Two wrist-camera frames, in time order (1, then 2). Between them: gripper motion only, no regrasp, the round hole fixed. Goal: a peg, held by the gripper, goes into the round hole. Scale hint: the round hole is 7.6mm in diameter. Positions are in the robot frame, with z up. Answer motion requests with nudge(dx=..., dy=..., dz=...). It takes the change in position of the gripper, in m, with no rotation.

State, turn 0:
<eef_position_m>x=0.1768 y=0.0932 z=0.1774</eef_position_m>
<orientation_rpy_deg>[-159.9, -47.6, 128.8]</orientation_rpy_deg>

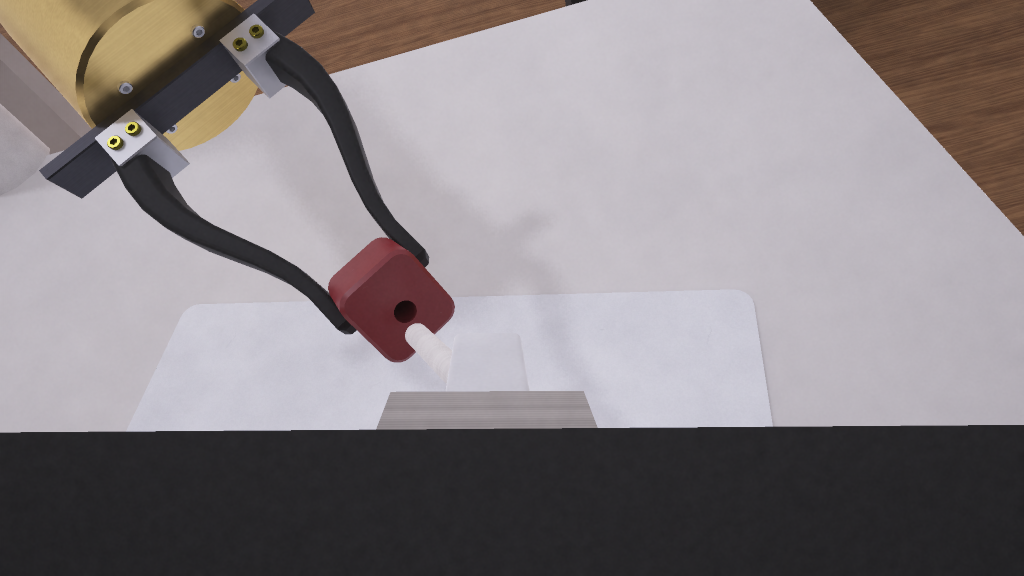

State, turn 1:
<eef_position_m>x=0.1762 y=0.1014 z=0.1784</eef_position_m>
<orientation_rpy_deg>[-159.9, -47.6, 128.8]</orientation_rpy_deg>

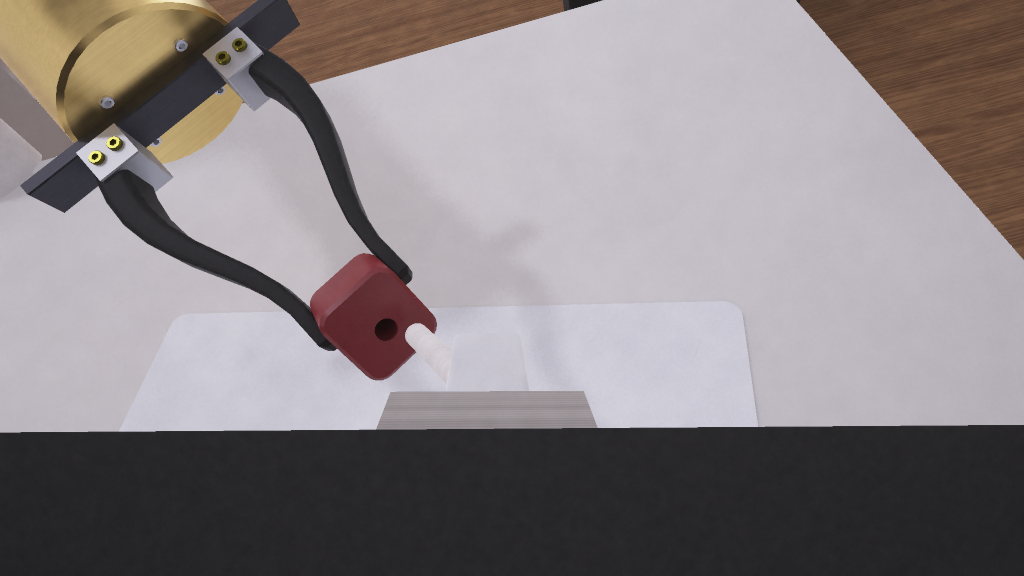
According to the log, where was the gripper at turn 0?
x=0.1768 y=0.0932 z=0.1774

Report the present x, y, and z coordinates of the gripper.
x=0.1762 y=0.1014 z=0.1784
